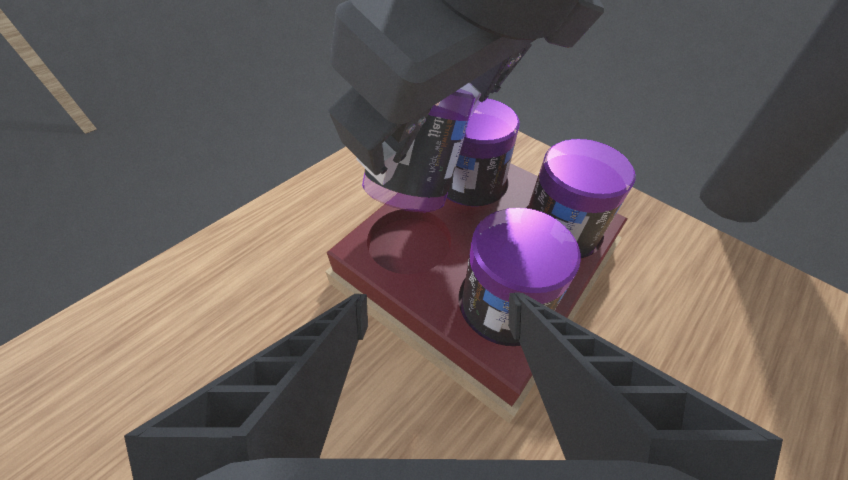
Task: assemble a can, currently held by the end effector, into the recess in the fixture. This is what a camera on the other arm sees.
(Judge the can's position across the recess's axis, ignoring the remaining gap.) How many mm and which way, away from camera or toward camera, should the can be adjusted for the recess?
8.7 mm toward the camera.

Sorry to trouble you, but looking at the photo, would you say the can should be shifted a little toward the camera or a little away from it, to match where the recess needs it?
toward

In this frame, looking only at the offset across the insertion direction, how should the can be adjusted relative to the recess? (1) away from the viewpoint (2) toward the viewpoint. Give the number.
2

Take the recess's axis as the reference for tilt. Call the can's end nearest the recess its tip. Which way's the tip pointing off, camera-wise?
Toward the camera.

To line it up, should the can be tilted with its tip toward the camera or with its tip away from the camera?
Tilt it 24° with its tip away from the camera.

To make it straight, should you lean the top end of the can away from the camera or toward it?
toward

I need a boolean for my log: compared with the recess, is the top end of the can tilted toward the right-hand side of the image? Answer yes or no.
yes

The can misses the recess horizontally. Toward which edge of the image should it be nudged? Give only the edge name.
right
